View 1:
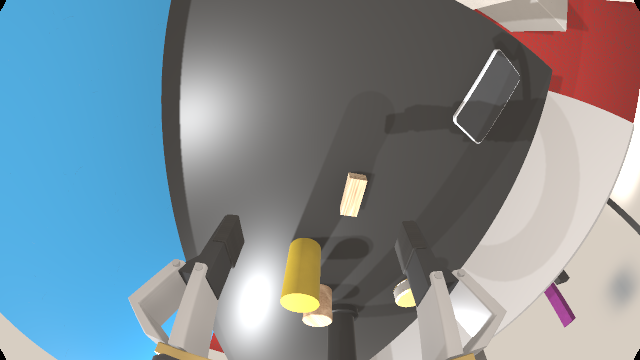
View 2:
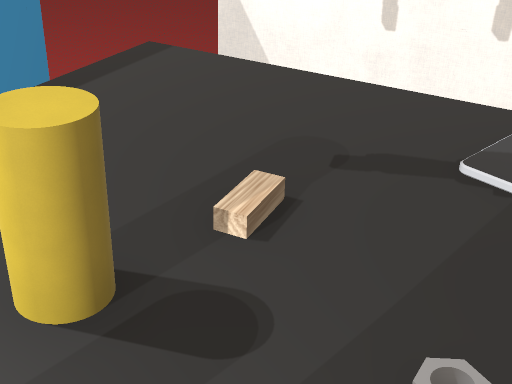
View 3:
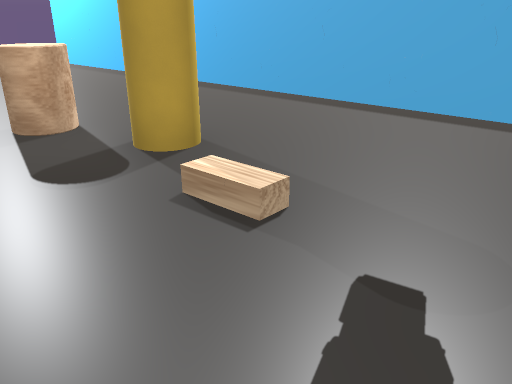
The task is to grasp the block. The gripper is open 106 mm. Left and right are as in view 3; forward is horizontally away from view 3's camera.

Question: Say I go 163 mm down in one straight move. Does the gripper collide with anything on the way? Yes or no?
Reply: No
